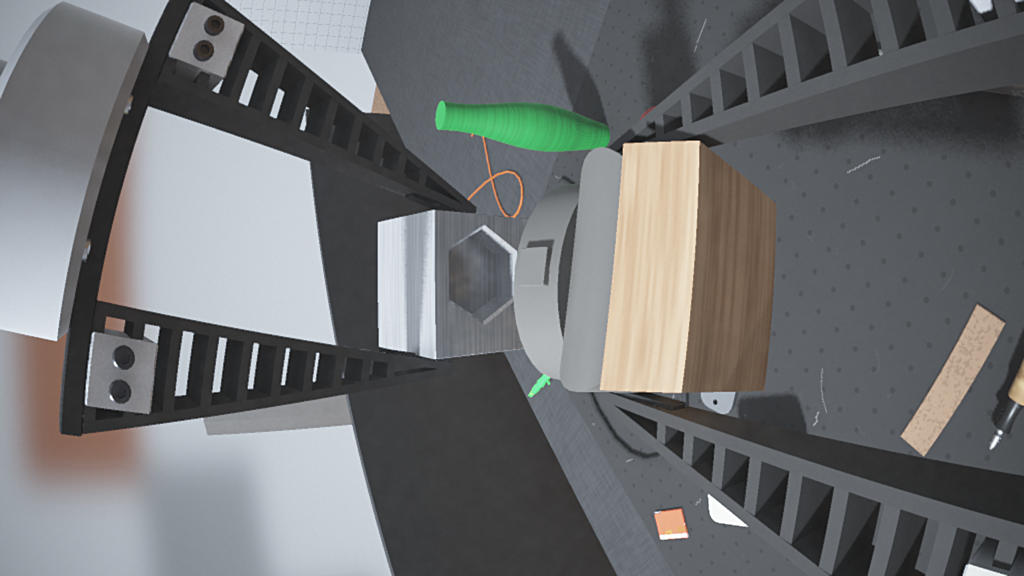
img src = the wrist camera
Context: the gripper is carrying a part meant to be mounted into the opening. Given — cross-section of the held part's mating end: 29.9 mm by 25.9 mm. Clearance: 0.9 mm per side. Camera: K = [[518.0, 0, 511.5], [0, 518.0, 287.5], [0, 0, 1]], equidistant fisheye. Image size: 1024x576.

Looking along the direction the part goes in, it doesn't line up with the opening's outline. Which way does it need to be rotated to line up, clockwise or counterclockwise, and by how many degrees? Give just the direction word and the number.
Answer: counterclockwise 10
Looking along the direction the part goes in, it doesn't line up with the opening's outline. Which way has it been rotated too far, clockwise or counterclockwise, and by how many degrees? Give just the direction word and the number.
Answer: clockwise 10
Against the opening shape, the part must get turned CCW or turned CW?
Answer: CCW
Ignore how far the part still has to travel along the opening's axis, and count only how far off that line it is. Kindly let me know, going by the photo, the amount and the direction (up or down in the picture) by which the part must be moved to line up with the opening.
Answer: Up, 2.4 mm
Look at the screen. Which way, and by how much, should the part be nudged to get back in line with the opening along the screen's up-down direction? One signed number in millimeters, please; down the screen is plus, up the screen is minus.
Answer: -2.4 mm
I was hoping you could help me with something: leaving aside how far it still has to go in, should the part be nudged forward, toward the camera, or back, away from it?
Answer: forward
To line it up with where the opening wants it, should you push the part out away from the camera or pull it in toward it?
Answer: Pull in
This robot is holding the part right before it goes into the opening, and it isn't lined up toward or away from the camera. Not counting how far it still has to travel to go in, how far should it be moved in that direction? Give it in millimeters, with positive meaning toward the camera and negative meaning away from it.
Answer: +3.8 mm
